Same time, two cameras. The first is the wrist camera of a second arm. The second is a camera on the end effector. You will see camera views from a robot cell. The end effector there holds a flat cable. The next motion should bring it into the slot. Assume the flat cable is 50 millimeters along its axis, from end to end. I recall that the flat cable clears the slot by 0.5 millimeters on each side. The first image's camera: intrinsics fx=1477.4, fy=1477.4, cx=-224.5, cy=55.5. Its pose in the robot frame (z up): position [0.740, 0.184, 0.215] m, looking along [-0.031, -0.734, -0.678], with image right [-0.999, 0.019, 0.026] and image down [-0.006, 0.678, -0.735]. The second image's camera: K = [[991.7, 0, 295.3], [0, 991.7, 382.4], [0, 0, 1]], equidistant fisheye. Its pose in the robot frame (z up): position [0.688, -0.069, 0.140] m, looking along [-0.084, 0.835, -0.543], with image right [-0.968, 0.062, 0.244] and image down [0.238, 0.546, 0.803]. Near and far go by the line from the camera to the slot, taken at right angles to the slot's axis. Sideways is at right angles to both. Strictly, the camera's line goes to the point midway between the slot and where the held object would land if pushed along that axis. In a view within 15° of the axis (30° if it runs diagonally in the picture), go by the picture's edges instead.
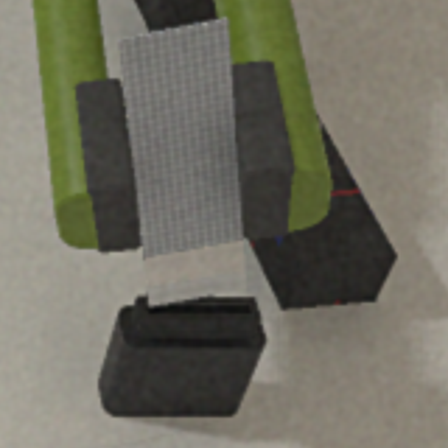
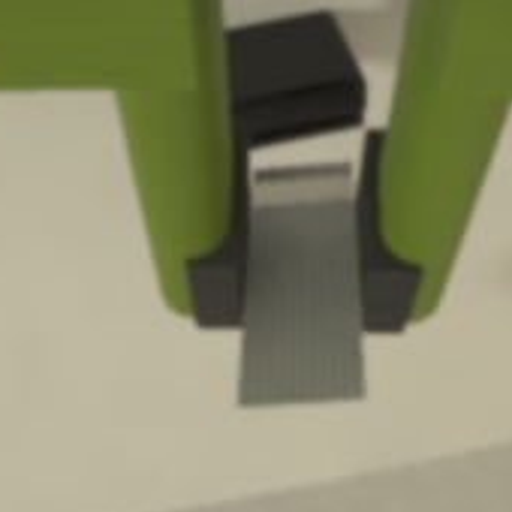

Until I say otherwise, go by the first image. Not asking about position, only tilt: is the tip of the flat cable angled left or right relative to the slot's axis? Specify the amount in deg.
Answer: Right, 17 deg

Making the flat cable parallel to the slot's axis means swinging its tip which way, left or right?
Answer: Left

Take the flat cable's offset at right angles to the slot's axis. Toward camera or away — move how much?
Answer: 3.1 mm away from the camera.

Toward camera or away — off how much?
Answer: 3.1 mm toward the camera.

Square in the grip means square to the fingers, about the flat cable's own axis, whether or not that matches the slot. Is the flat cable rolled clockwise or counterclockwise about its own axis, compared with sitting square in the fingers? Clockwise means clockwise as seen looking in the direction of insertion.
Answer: Counterclockwise

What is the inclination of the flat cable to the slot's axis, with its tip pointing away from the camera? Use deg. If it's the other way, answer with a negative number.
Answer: -4

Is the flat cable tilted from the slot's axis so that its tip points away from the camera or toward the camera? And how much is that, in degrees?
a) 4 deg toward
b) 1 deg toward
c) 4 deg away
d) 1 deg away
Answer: a
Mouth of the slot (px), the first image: (198, 308)
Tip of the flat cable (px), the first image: (197, 296)
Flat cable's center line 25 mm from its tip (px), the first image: (185, 171)
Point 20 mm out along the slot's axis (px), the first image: (227, 227)
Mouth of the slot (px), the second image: (305, 128)
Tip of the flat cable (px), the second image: (302, 166)
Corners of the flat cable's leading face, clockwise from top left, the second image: (254, 169), (350, 161), (350, 163), (255, 171)
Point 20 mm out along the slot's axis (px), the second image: (339, 216)
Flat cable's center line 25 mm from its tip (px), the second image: (302, 267)
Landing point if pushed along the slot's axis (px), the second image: (293, 141)
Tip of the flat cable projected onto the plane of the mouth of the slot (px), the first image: (189, 319)
